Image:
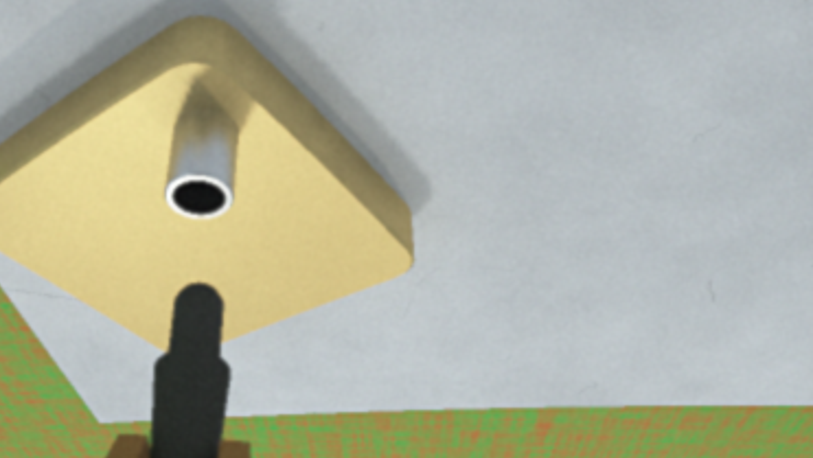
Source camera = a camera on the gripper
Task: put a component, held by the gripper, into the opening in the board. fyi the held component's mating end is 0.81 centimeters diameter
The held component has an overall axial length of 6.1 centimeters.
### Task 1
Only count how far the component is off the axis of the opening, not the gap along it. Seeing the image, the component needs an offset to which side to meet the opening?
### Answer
The left

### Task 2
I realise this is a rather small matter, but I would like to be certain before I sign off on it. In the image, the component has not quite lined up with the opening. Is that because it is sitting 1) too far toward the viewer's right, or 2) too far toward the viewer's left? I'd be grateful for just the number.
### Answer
1

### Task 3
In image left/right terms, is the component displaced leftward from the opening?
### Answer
No

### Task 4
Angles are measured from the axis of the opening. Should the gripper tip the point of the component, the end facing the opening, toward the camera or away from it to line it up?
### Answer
Toward the camera

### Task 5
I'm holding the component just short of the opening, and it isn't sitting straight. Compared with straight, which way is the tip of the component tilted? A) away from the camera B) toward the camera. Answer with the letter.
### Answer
A

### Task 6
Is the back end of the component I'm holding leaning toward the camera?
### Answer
Yes.
